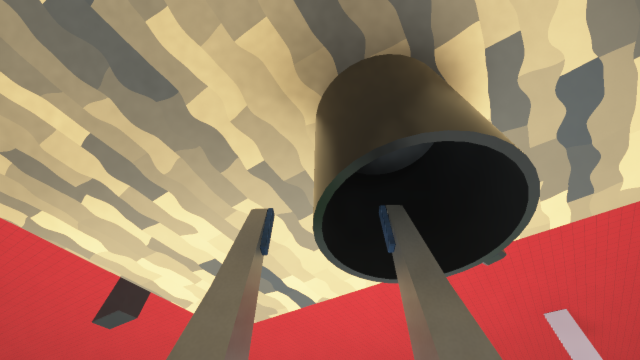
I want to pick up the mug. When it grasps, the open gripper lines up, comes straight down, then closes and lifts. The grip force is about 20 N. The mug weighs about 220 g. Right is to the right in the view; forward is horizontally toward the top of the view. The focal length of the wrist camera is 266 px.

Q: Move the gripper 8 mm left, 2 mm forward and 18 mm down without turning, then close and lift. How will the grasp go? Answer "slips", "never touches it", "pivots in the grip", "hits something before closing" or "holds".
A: holds

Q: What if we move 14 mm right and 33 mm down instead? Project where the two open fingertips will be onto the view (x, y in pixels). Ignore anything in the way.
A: (309, 165) and (394, 163)

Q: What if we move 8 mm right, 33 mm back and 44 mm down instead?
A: (301, 197) and (372, 195)

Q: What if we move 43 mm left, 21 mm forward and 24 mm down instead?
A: (179, 139) and (279, 136)

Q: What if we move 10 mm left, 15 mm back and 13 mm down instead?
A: (261, 215) and (350, 212)
